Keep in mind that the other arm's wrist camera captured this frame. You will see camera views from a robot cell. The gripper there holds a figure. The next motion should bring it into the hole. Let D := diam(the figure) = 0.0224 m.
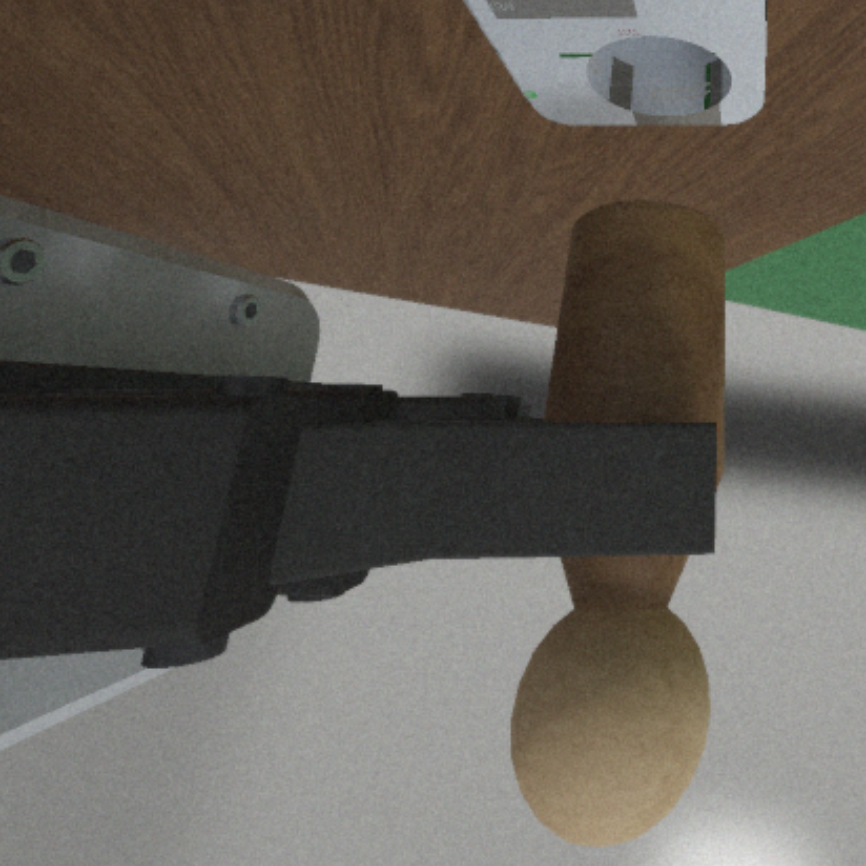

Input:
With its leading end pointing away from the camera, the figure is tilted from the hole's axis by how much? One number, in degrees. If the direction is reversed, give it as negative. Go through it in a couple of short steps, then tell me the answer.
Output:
If it were straight, the figure would be seen about 72° from end-on
It's seen about 63° from end-on
Its rear end leans 72 - 63 = 9° closer to the camera, so its leading end points farther from the camera
Final answer: 9

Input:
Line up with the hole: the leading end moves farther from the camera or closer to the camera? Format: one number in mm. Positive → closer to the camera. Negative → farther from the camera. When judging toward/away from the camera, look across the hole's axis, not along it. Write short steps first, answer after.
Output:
Leading end at (650, 236), hole at (659, 80)
Gap along the axis ≈ 25.1 mm
Pushed straight in, it lands at (659, 90)
Its miss has a component of 9.8 px farther from the camera
Scale that way ≈ 3.34 px/mm
Offset = 9.8 / 3.34 = 2.9 mm
Final answer: 2.9

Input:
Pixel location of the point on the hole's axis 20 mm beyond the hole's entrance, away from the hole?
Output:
(652, 197)

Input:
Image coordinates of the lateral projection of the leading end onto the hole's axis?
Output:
(650, 230)

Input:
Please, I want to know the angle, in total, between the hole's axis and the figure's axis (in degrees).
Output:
9°
